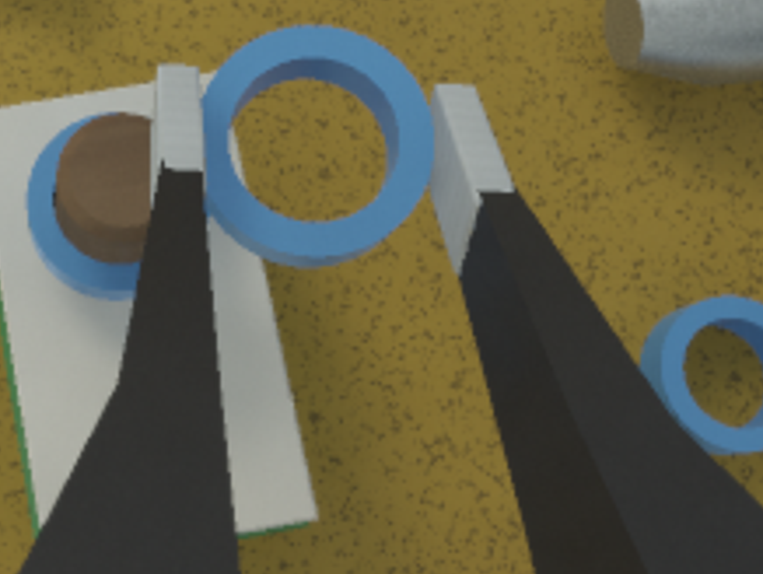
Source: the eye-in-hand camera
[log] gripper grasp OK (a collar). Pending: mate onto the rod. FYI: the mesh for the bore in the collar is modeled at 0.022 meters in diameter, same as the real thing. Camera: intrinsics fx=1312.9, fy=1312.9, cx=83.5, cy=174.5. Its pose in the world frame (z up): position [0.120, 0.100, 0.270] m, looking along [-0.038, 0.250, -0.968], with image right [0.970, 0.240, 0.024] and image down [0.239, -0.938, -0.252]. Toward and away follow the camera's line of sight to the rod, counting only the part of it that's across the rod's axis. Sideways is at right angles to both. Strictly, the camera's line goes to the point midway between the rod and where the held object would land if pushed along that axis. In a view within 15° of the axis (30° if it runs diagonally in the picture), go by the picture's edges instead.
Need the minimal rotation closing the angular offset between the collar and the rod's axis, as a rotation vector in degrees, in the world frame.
[-4, 4, 0]
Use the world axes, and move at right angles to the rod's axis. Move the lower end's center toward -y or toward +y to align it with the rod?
-y
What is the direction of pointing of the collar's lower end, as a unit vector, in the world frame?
[0.08, 0.07, -0.99]
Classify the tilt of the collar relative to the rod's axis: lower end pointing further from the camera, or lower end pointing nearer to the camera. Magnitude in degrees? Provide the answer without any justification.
5° further
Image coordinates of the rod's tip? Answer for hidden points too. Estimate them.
[124, 173]
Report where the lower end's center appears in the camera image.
[306, 156]
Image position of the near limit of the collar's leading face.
[262, 258]
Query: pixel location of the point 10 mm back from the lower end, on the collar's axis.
[313, 139]
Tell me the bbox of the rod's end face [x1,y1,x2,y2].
[69, 121, 178, 226]
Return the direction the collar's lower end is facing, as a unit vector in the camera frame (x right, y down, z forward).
[0.07, 0.21, 0.98]
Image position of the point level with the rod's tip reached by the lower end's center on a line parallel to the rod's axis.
[277, 196]
